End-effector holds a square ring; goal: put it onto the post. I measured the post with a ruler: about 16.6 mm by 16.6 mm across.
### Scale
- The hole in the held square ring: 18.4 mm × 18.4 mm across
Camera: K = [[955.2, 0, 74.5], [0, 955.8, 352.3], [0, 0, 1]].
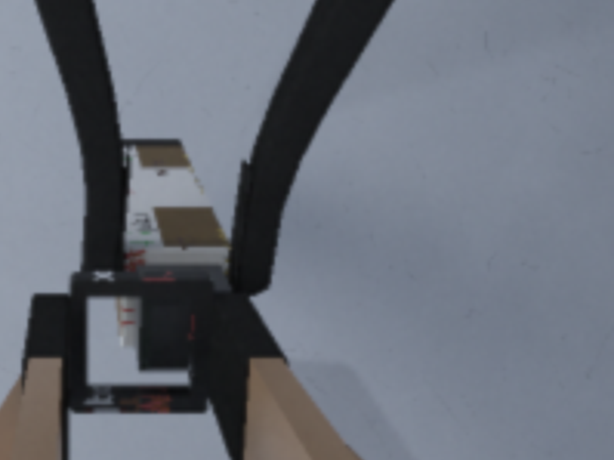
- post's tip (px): (185, 336)
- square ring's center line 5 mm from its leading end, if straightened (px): (140, 349)
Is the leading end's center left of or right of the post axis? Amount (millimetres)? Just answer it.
8.4 mm left
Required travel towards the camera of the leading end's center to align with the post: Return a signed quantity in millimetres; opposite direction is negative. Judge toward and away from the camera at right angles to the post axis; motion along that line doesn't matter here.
-2.9
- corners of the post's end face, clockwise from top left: (152, 305), (221, 304), (217, 367), (150, 367)
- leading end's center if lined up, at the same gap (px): (186, 341)
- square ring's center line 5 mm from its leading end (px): (140, 346)
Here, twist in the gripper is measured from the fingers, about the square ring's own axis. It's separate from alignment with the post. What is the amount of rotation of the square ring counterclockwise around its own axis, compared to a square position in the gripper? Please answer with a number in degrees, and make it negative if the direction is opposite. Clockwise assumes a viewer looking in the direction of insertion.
0
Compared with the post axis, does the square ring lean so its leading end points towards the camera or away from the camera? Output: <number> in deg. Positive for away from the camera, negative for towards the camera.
5
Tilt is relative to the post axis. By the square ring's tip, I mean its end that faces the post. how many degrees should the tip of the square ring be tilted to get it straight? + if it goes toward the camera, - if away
+5°
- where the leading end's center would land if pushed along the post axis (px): (137, 332)
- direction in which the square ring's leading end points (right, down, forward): [0.00, -0.34, 0.94]
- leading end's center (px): (138, 337)
